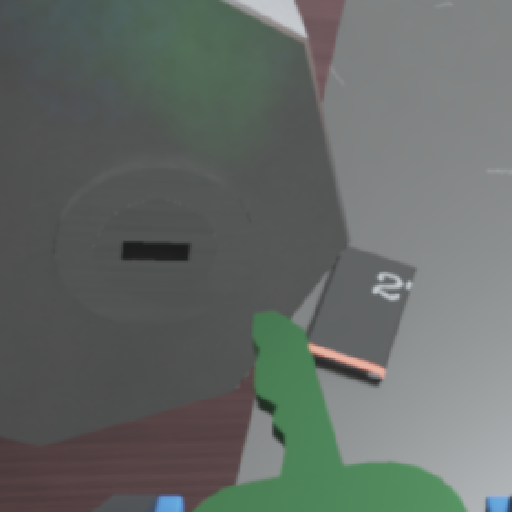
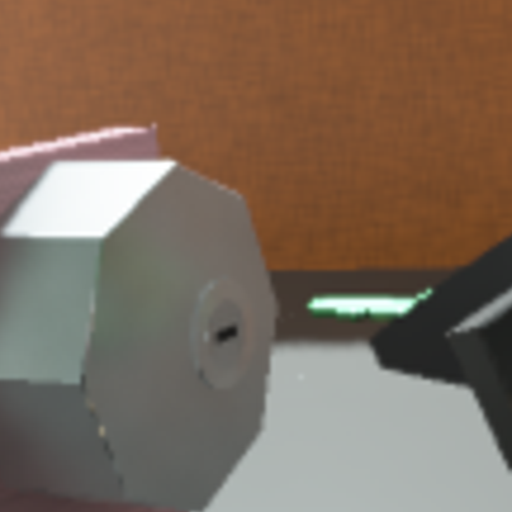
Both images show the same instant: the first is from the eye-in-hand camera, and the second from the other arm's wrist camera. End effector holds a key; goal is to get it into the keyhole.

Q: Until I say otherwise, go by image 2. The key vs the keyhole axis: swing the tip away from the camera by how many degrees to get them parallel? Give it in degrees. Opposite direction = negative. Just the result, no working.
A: 0
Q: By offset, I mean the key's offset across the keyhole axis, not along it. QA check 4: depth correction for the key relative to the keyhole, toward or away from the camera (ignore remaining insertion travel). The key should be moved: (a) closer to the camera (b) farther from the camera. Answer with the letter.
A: a
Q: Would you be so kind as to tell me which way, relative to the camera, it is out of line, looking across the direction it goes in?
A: Away from the camera
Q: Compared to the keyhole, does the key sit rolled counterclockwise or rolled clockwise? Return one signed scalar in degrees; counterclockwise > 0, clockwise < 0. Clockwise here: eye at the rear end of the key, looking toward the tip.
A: 12
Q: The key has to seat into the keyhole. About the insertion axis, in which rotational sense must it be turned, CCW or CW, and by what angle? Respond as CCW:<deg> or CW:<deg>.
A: CW:12
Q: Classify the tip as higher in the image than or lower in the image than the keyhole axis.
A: Higher
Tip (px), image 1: x=264, y=319
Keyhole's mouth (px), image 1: x=155, y=251
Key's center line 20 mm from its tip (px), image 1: x=308, y=483
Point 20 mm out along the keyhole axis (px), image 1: x=184, y=396
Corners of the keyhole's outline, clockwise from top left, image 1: x=122, y=240, x=191, y=243, x=188, y=261, x=120, y=259
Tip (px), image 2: x=312, y=309
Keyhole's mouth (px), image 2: x=226, y=334
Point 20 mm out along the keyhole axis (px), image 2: x=324, y=338
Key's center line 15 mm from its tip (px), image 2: x=387, y=312
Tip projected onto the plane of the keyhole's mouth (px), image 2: x=248, y=306
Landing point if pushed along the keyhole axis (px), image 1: x=240, y=227
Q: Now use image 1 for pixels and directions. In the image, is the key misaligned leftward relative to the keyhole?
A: No
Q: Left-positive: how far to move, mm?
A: 8.7 mm
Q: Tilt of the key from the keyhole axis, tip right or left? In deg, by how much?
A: 0°
